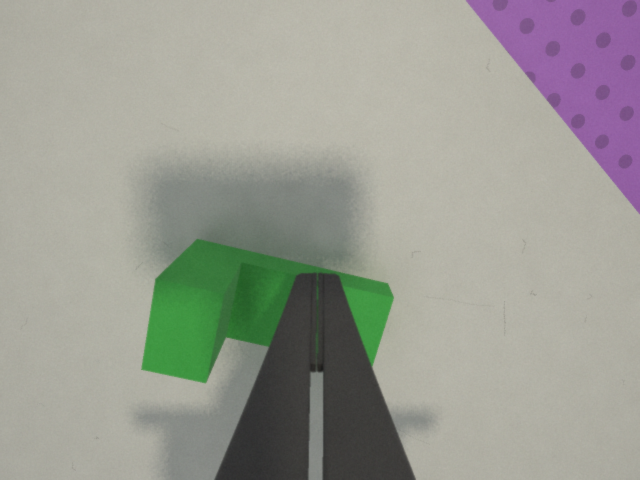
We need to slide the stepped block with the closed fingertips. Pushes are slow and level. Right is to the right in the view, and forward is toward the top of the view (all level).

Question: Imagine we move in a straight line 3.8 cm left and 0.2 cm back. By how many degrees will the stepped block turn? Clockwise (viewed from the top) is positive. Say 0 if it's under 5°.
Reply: -19

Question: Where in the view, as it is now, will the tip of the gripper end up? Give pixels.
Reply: (197, 283)

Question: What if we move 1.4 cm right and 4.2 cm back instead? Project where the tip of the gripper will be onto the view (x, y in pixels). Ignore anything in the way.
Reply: (358, 392)

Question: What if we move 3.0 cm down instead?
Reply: (317, 250)
